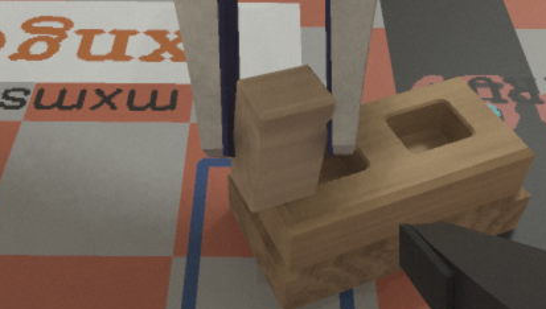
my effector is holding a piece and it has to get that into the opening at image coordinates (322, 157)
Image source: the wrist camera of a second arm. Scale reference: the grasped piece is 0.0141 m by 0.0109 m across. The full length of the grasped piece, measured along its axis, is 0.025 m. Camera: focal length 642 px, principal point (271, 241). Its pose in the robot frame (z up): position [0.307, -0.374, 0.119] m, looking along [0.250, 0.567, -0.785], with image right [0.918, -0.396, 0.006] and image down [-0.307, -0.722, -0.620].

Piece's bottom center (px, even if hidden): (272, 186)
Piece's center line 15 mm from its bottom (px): (280, 130)
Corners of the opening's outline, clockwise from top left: (275, 148), (342, 129), (370, 166), (301, 188)
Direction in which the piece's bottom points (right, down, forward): [-0.10, 0.61, 0.79]
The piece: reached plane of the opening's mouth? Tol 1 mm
Yes
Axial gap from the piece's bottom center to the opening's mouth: 0.9 mm
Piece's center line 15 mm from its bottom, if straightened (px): (272, 129)
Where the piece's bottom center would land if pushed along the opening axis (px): (272, 189)
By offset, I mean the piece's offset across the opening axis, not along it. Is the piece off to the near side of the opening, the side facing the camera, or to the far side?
near
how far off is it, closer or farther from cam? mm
closer, 9.7 mm
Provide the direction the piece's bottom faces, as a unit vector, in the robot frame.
[-0.08, 0.05, -1.00]
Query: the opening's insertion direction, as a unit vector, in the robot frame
[0.00, 0.00, -1.00]
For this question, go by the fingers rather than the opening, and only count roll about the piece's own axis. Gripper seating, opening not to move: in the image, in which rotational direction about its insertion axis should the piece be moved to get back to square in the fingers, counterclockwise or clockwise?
Clockwise
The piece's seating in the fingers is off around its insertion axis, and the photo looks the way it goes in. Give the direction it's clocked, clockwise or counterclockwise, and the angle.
counterclockwise, 30°
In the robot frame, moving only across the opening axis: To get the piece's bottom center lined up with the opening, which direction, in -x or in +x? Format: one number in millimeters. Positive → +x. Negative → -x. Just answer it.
13.2
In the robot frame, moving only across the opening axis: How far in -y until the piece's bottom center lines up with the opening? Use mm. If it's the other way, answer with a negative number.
-4.1
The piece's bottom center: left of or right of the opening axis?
Left
